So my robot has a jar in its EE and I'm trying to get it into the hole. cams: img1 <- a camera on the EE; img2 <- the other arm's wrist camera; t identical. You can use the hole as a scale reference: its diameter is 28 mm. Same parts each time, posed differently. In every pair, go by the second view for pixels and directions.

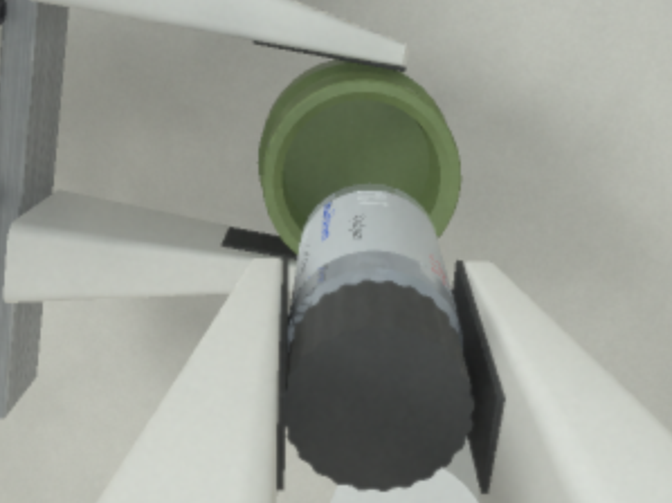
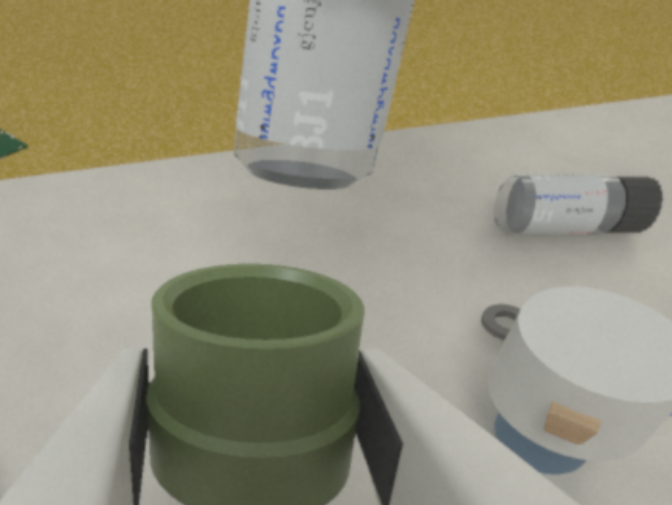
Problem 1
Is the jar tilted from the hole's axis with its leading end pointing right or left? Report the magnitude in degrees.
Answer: left, 5°

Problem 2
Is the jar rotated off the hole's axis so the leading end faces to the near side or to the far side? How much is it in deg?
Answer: far side, 2°

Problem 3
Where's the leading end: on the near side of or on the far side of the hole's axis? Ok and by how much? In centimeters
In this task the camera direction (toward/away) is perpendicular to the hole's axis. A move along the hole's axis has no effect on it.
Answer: far side, 0.16 cm

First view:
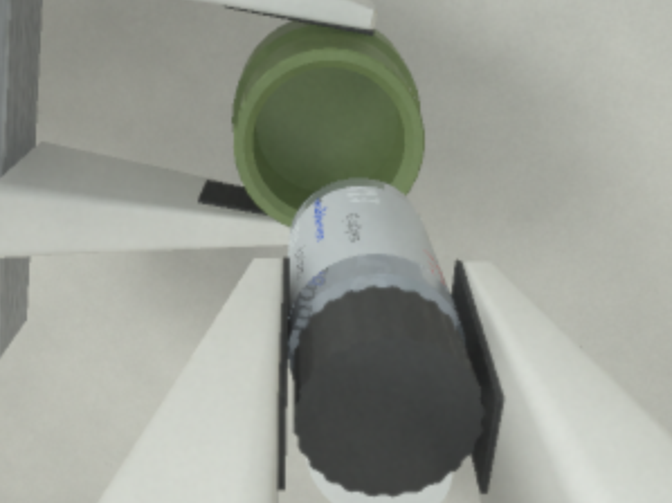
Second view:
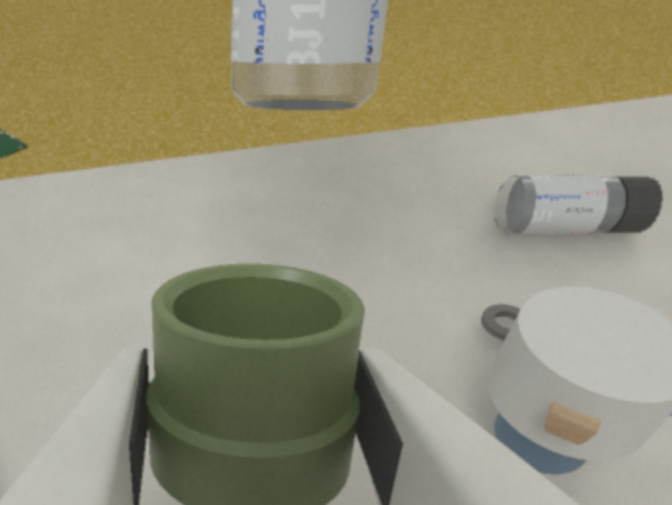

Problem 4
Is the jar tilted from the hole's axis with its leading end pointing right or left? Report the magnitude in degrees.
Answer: 0°

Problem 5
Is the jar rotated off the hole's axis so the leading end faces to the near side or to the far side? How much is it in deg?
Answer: near side, 1°

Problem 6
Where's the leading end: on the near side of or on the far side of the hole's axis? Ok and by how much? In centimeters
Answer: far side, 0.52 cm
